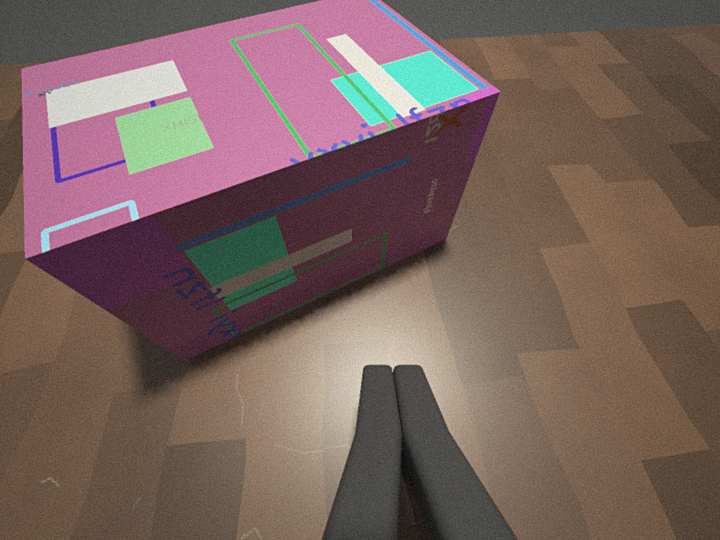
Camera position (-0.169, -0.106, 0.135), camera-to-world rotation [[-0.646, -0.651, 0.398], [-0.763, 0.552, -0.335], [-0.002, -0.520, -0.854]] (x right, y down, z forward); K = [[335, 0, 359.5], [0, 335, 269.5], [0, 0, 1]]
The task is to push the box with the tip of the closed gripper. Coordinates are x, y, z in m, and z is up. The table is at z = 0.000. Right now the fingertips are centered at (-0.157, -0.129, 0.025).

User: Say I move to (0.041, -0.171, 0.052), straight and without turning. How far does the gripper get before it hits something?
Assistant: About 0.045 m
